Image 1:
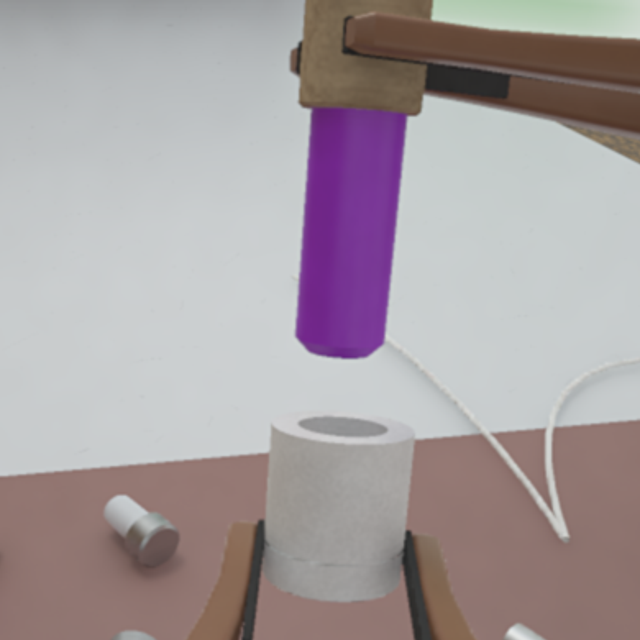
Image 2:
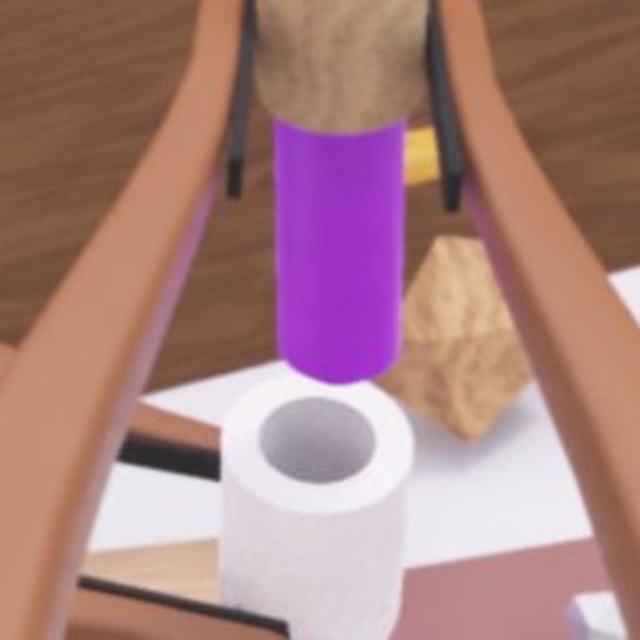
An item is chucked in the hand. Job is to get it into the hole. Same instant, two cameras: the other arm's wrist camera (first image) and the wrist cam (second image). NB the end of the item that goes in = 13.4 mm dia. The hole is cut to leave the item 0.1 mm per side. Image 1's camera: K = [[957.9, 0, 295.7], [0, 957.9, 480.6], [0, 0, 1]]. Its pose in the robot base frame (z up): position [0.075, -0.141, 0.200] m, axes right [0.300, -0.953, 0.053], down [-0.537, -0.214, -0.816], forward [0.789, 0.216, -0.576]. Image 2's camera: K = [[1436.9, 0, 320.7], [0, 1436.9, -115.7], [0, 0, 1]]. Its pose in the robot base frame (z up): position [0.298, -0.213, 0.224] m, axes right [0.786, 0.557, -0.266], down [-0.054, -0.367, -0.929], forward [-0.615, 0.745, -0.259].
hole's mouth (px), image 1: (343, 426)
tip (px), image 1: (338, 352)
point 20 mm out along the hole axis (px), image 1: (353, 290)
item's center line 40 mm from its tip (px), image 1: (363, 59)
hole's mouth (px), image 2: (317, 438)
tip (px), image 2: (339, 357)
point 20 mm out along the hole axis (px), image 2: (325, 293)
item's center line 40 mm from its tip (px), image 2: (340, 35)
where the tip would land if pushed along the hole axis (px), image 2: (334, 433)
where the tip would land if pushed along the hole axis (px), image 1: (332, 423)
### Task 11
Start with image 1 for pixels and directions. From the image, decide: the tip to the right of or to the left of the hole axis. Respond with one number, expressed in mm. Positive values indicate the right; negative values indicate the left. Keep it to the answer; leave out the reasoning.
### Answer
-1.6
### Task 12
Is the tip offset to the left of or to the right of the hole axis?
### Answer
left
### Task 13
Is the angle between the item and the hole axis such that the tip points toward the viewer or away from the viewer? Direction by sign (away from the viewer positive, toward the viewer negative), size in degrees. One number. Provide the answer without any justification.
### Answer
2
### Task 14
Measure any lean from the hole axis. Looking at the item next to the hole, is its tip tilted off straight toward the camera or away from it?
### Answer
Its tip is tilted off away from the camera.
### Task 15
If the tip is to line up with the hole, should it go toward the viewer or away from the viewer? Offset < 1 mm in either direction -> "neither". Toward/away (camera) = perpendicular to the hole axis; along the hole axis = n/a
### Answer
toward
